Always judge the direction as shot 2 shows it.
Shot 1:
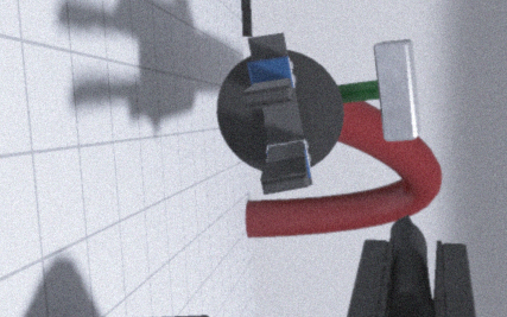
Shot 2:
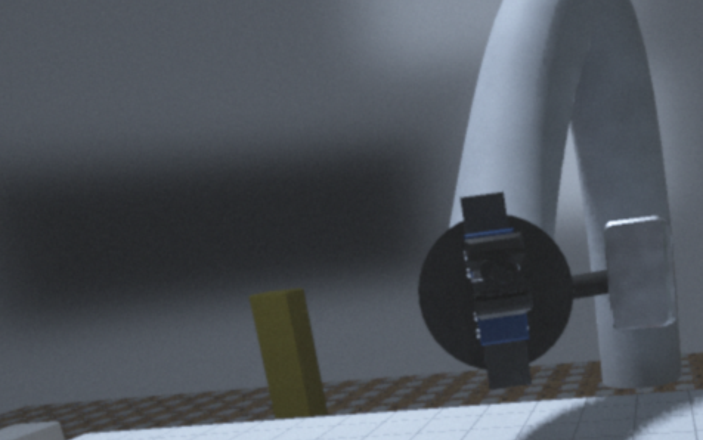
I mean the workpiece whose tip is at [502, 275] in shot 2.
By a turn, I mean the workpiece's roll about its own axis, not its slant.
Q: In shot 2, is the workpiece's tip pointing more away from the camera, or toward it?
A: toward
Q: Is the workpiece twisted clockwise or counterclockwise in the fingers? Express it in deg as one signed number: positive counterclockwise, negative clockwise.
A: -29
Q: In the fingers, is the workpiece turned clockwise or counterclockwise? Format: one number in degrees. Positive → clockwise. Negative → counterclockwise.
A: 29
